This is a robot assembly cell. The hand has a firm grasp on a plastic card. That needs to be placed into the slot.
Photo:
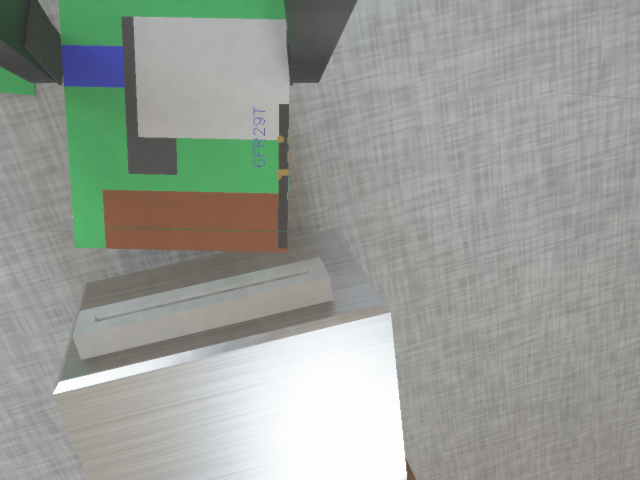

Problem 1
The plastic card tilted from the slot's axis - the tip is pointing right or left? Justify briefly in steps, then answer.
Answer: Tip at [181, 250]
50 mm back along its center line: [175, 44]
If it were straight, that would be at [127, 47]
The difference has a component of 48.8 px right
At about 4.5 px/mm, that's 48.8 / 4.5 = 10.8 mm
Its rear end leans asin(10.8 / 50) = 12° that way, so its tip points left
So: Left

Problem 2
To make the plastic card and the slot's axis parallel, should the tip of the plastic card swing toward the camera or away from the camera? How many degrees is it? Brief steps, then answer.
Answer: If it were straight, the plastic card would be seen about 66° from end-on
It's seen about 77° from end-on
Its rear end leans 77 - 66 = 11° away from the camera, so its tip points toward the camera
So: 11 degrees away

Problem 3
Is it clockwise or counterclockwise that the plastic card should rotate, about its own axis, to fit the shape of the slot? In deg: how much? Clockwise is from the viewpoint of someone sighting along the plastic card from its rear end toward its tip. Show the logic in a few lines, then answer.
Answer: Across its tip, its midline runs from [80, 247] to [282, 252]
Matched to the slot, that would run from [74, 252] to [281, 247]
So it's rolled about 12° clockwise
So: 12 degrees counterclockwise

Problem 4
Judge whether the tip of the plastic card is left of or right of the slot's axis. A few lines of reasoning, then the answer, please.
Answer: Tip at [181, 250], slot at [204, 294]
Gap along the axis ≈ 13.0 mm
Pushed straight in, it lands at [192, 293]
Its miss has a component of 10.6 px left
Scale that way ≈ 3.9 px/mm
Offset = 10.6 / 3.9 = 2.7 mm
So: Left

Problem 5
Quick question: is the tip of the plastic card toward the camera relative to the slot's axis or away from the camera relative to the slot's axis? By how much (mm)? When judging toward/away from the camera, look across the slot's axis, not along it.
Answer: 2.0 mm away

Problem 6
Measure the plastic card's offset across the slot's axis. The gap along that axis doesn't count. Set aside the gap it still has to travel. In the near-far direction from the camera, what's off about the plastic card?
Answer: It's too far from the camera.

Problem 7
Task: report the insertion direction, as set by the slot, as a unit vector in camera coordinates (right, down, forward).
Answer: [0.14, 0.89, 0.43]
